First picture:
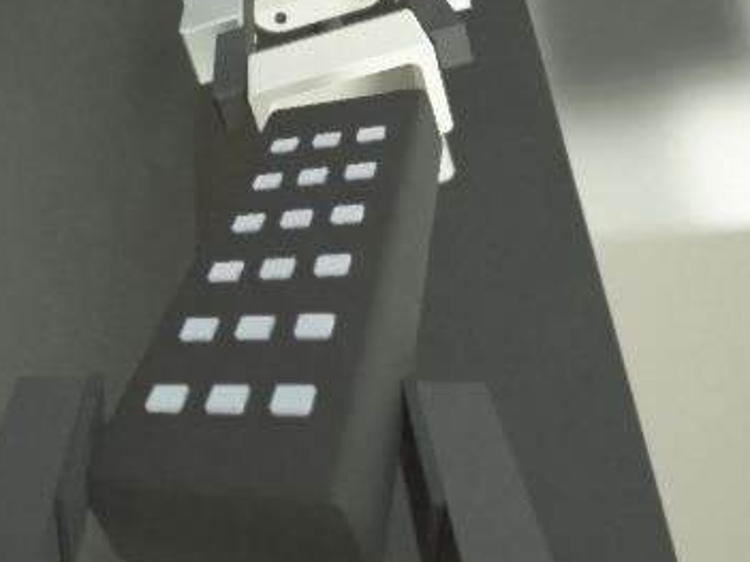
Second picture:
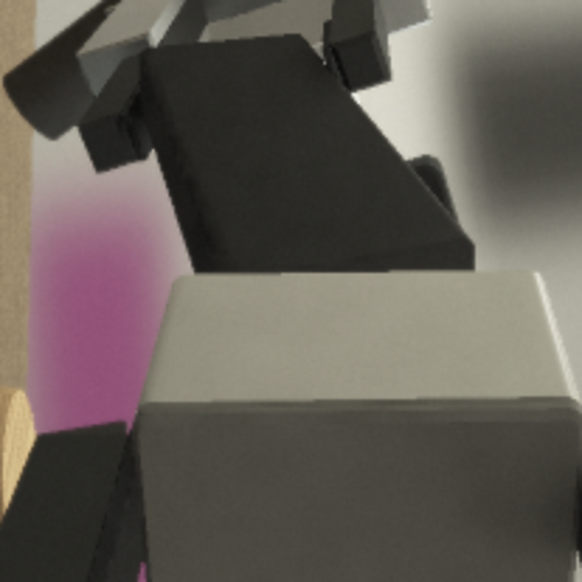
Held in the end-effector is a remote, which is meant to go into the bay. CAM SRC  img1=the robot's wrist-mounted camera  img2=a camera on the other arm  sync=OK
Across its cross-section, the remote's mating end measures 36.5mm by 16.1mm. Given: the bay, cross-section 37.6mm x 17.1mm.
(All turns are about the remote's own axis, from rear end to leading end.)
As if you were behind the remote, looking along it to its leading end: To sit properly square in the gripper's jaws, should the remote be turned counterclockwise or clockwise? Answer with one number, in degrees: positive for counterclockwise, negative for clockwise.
-21
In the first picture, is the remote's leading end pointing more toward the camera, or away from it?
away
